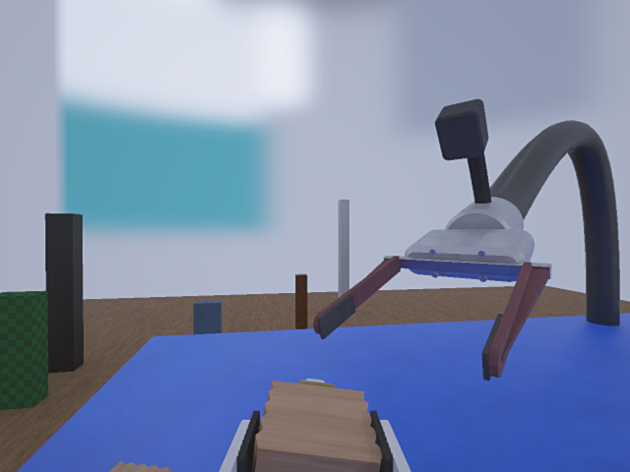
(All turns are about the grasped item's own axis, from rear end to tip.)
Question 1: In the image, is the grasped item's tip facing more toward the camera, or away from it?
Away

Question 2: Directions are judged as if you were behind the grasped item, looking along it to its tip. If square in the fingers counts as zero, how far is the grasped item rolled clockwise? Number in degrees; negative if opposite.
+6.9
